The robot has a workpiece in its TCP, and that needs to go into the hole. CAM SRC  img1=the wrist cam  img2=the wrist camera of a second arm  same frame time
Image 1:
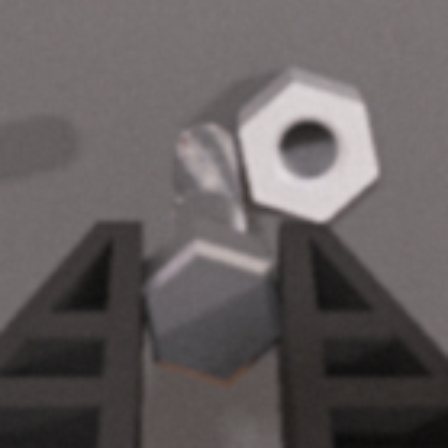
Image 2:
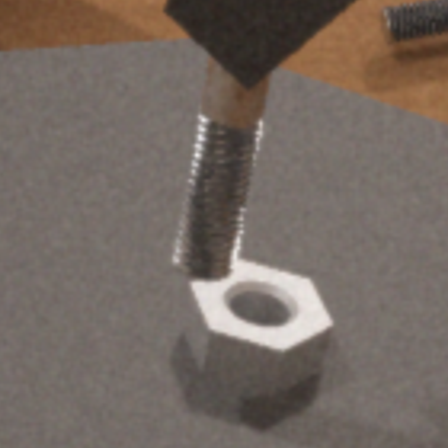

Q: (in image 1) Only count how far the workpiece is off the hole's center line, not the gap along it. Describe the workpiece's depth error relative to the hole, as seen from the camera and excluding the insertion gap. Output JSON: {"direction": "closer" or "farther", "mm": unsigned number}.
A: {"direction": "closer", "mm": 5.9}

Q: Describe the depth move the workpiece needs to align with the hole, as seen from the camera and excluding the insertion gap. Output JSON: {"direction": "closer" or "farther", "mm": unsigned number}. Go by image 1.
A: {"direction": "farther", "mm": 5.9}
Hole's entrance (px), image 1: (308, 152)
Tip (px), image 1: (205, 154)
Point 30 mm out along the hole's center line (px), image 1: (331, 242)
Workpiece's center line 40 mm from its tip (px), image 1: (210, 294)
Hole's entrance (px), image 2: (261, 303)
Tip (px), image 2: (203, 265)
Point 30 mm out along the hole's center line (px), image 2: (300, 109)
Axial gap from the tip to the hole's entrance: 12.0 mm
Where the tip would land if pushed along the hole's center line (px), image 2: (188, 343)
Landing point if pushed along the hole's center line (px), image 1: (204, 123)
